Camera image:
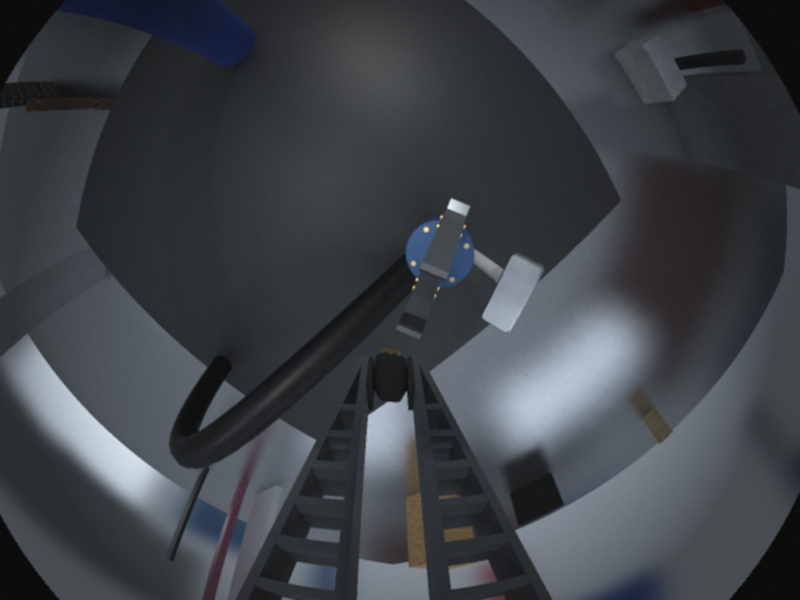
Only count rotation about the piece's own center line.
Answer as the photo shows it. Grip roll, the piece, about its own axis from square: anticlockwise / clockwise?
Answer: Clockwise
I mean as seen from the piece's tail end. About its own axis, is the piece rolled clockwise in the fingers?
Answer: Yes
